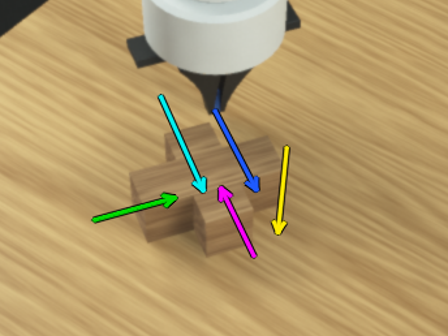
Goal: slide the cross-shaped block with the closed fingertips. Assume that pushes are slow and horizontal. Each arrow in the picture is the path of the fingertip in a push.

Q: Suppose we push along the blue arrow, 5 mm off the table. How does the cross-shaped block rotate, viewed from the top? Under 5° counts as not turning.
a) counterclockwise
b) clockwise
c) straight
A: b
